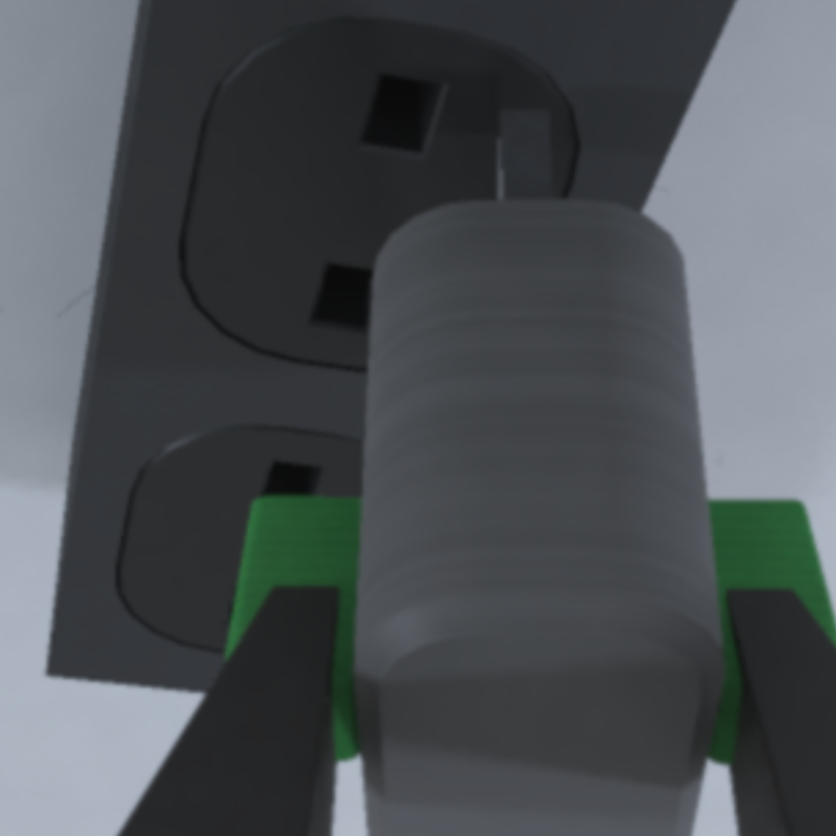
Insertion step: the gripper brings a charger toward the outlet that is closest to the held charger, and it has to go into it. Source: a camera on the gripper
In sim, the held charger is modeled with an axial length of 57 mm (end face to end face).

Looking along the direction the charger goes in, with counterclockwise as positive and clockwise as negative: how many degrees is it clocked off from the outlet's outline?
15°
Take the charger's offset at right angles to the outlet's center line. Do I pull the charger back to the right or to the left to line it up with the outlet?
left
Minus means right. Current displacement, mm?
-12.9 mm
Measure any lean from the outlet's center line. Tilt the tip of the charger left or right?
Left
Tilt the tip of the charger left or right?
Left
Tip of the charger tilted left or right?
Right
